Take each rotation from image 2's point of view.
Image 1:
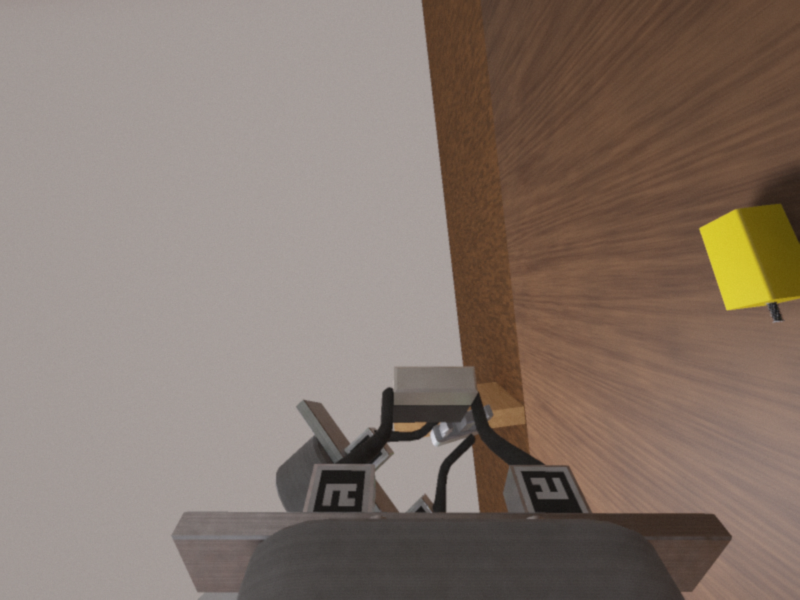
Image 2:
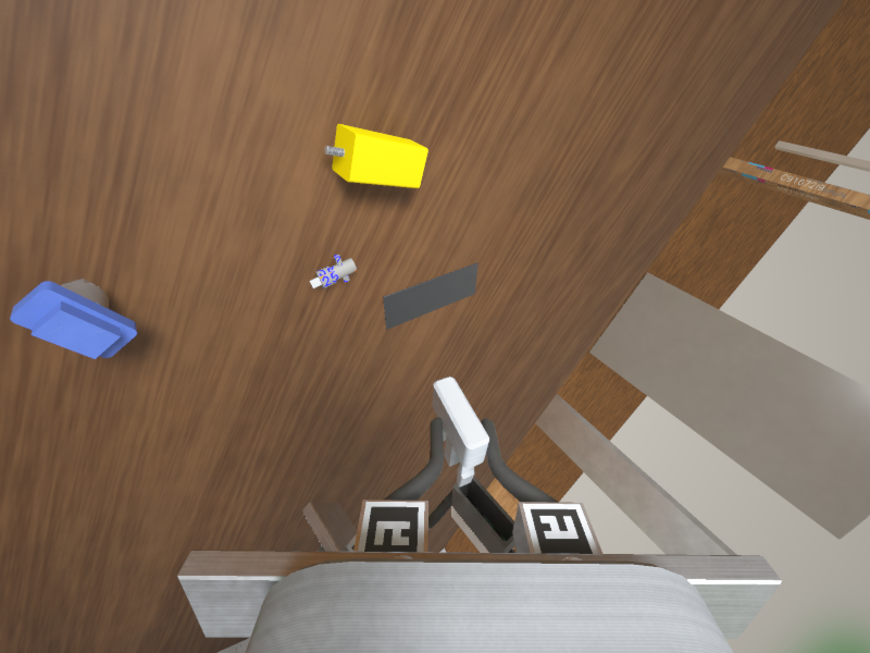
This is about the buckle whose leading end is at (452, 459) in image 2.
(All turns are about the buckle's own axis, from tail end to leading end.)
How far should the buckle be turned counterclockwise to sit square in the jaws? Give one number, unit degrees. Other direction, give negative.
-24
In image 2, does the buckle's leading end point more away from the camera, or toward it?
Away
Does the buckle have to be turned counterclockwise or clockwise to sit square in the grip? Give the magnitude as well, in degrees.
Clockwise, 24 deg
